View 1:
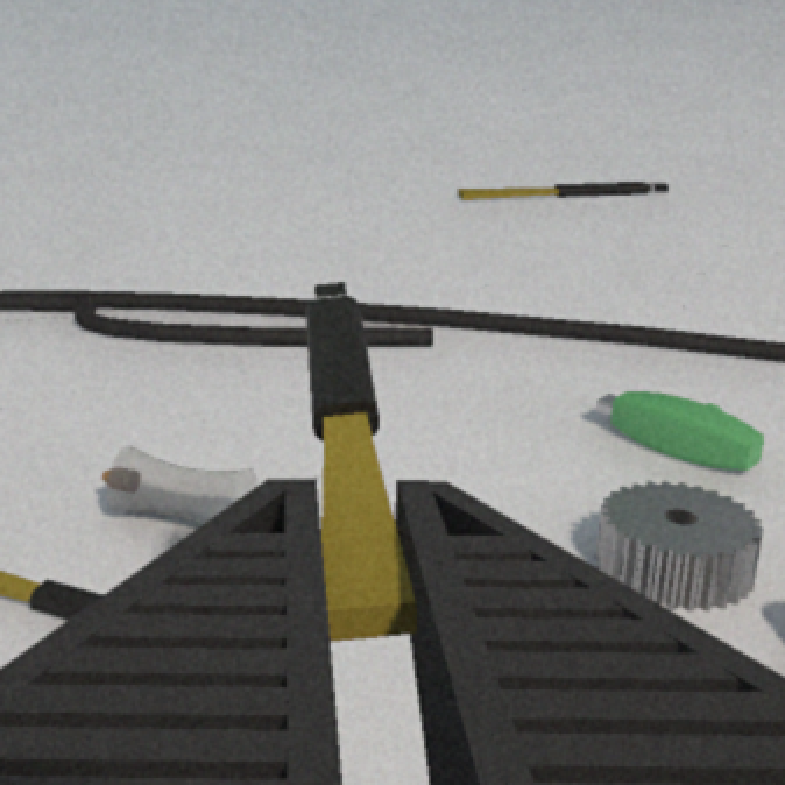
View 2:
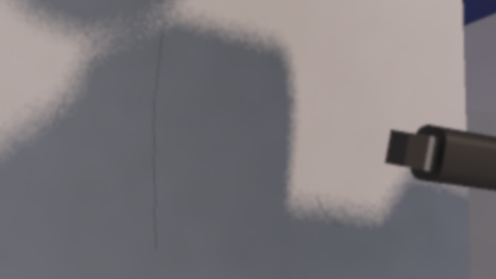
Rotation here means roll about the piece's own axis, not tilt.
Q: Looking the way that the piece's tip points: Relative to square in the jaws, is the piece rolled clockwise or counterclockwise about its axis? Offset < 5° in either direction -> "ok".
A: Counterclockwise

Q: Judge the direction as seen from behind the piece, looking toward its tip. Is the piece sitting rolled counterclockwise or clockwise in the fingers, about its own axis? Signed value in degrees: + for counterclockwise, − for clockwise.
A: 7

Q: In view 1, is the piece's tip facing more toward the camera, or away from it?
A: Away

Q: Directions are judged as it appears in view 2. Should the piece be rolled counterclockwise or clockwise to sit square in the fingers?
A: Counterclockwise
